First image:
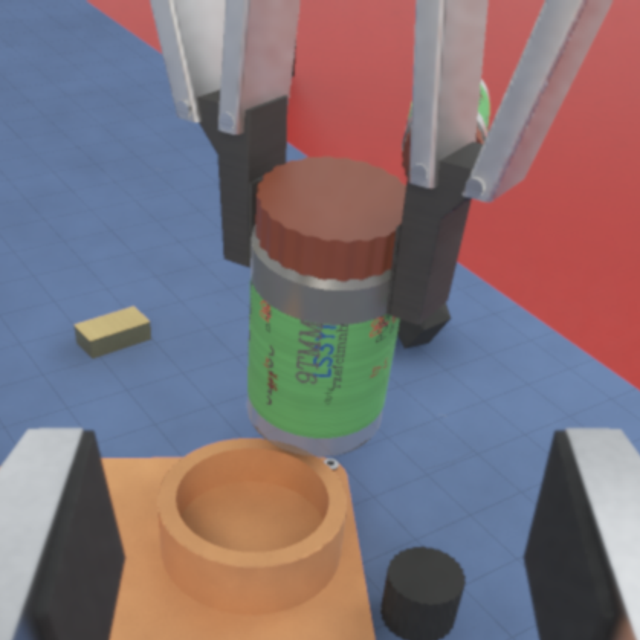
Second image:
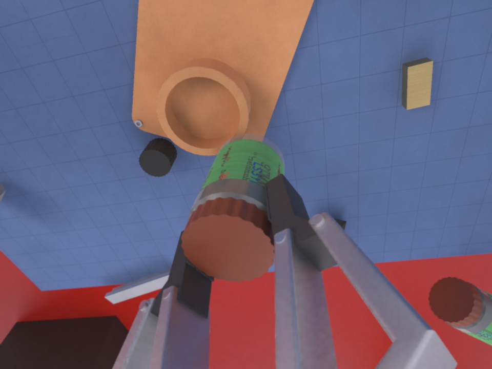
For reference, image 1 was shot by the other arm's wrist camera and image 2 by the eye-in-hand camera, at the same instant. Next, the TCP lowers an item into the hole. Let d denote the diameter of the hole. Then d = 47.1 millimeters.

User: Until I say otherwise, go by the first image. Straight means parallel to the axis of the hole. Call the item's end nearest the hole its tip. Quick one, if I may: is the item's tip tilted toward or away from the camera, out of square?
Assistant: Away
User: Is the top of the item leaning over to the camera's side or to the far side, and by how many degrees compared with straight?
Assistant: To the camera's side, 5 degrees.
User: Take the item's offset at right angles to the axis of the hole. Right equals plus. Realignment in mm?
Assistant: -18 mm
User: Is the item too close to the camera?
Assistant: No.
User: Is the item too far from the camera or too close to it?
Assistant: Too far from the camera, by 41 mm.
